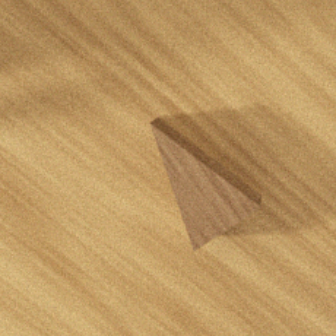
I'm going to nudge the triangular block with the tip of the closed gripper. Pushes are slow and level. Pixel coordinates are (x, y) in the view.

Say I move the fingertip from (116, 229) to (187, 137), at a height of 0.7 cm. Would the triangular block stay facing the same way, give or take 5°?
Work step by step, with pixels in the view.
In the view, it goes mostly up.
The center of mass is at (204, 189).
The push's line passes left of the center of mass.
Pushing up, left of the center of mass, turns it clockwise.
Answer: No.
